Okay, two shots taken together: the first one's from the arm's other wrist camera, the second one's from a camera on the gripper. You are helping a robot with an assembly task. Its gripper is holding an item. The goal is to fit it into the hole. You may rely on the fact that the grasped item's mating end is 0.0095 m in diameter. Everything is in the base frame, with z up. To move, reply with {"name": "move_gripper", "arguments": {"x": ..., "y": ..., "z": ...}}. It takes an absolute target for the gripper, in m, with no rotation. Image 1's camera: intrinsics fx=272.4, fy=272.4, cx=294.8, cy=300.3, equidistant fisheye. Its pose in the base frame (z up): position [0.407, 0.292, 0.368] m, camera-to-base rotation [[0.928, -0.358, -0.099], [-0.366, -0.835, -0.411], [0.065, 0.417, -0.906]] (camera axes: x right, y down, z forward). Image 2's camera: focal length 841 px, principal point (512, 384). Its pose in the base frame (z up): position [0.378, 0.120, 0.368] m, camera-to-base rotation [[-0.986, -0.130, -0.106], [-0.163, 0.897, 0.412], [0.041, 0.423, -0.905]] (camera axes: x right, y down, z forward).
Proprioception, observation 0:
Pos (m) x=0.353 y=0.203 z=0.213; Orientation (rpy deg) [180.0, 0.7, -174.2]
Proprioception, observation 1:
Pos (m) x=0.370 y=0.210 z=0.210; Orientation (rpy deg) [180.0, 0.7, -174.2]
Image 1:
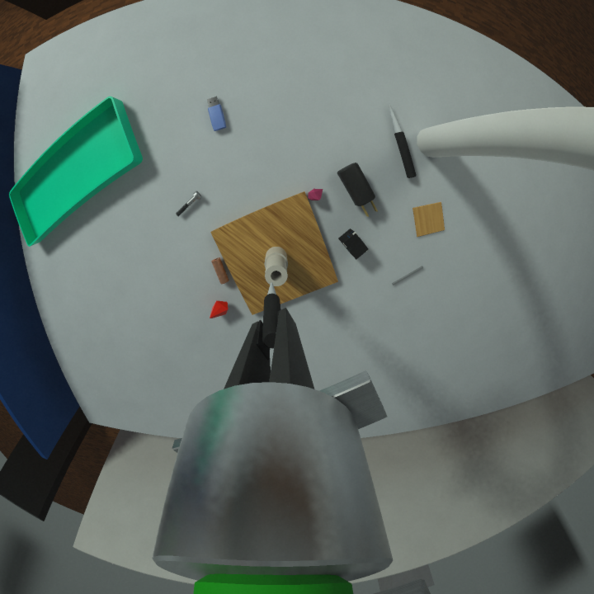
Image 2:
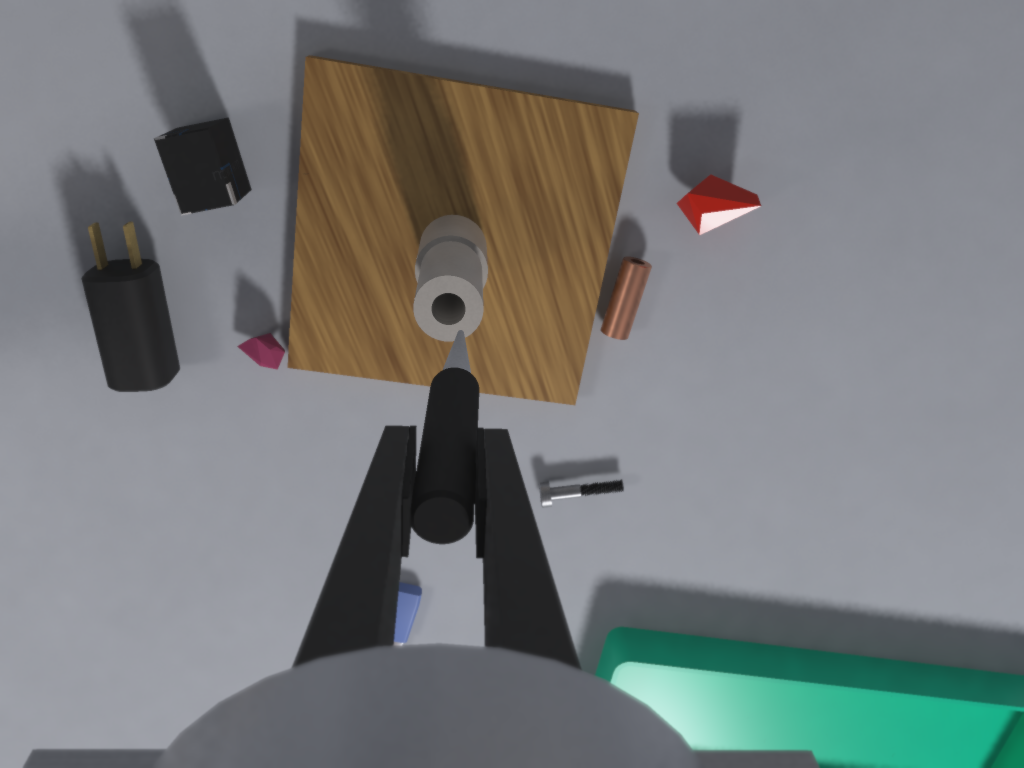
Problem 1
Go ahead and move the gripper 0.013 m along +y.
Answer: {"name": "move_gripper", "arguments": {"x": 0.370, "y": 0.223, "z": 0.210}}

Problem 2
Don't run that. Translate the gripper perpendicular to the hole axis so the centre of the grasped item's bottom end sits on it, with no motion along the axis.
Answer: {"name": "move_gripper", "arguments": {"x": 0.374, "y": 0.209, "z": 0.210}}
